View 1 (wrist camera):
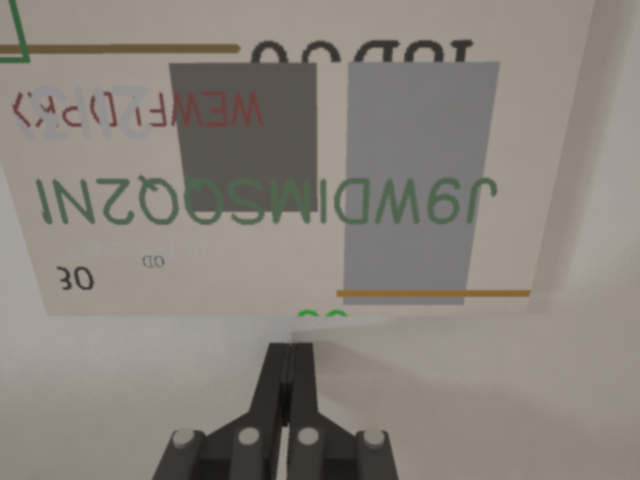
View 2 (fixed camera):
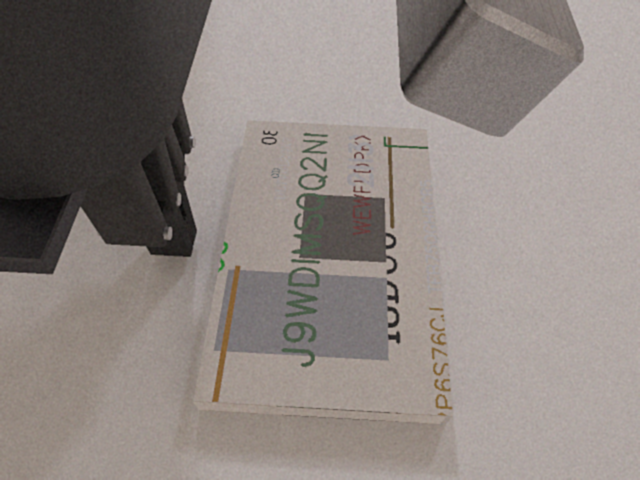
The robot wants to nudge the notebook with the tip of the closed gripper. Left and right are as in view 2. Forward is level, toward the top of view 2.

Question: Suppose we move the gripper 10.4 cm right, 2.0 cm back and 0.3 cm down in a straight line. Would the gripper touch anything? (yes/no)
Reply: yes
